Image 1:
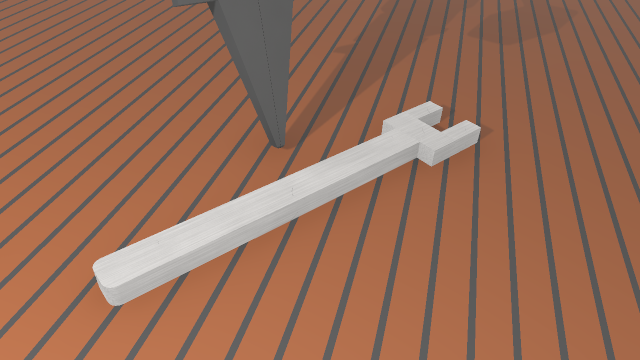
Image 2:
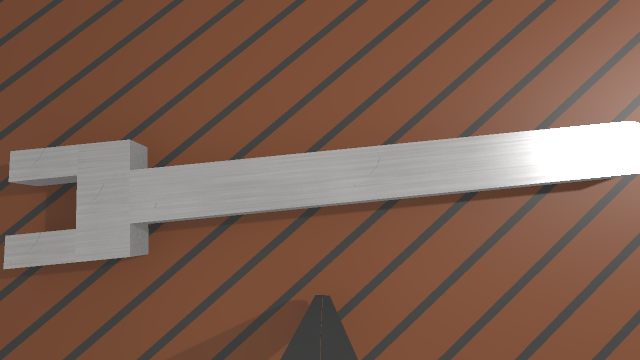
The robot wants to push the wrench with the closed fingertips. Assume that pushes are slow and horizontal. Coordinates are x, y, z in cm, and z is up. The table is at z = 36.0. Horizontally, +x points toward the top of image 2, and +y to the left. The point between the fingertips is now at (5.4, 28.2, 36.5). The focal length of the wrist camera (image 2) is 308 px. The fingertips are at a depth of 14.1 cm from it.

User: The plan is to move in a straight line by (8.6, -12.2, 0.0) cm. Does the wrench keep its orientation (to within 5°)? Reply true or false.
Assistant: false

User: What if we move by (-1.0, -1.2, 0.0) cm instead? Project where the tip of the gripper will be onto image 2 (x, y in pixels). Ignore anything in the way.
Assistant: (348, 328)
